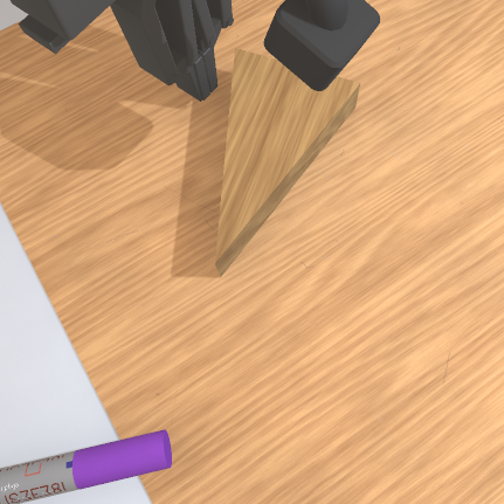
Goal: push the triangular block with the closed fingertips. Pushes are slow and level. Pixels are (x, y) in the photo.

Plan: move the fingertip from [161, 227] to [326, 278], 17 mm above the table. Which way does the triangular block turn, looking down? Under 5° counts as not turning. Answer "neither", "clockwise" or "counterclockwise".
counterclockwise
